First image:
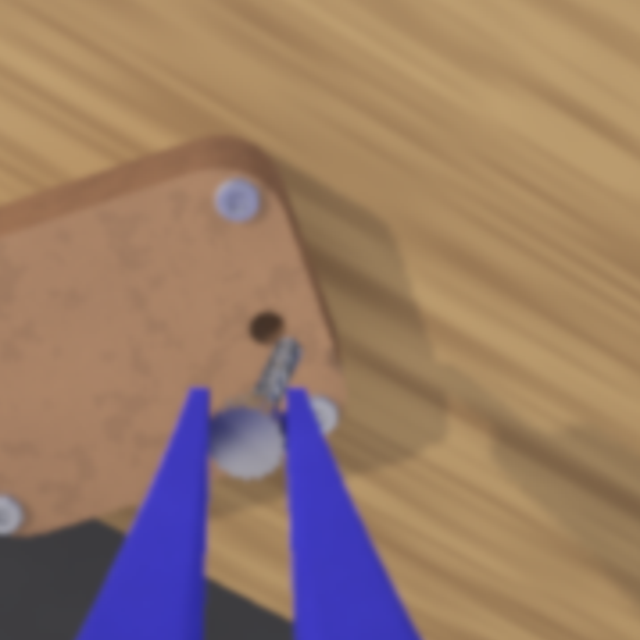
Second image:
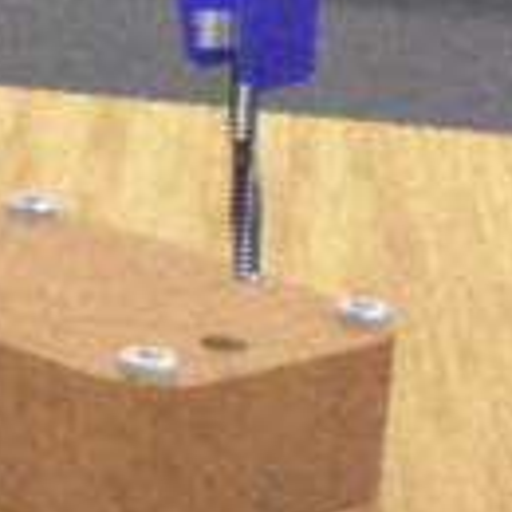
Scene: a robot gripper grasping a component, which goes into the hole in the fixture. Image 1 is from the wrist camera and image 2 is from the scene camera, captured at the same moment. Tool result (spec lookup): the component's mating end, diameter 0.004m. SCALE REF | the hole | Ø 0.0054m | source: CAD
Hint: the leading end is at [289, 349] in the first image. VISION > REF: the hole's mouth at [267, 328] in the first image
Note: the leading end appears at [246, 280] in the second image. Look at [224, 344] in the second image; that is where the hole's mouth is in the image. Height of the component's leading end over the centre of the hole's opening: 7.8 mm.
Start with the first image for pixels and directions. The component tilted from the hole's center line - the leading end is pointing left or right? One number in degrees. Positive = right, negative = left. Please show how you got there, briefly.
Leading end at [289, 349]
20 mm back along its center line: [258, 413]
If it were straight, that would be at [294, 416]
The difference has a component of 35.4 px left
At about 8.14 px/mm, that's 35.4 / 8.14 = 4.3 mm
Its rear end leans asin(4.3 / 20) = 12° that way, so its leading end points right
=> 12
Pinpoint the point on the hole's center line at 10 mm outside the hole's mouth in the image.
[269, 357]
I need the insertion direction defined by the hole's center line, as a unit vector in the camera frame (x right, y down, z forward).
[0.00, -0.30, 0.95]
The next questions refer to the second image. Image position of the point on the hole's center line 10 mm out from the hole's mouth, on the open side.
[233, 253]
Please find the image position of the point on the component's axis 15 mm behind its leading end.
[244, 136]
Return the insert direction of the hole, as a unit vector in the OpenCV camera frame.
[-0.06, 0.98, 0.19]
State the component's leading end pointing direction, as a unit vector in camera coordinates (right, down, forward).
[0.02, 1.00, -0.02]
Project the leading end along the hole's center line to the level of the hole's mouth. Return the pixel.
[240, 352]
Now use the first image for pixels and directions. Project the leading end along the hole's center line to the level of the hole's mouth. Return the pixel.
[287, 327]
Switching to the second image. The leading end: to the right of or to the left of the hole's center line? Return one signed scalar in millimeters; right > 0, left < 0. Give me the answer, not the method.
1.7
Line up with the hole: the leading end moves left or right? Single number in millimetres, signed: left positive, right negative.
1.7
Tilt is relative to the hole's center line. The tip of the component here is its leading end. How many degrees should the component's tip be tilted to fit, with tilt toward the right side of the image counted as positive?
-6°
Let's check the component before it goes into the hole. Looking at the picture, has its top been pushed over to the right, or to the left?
Left
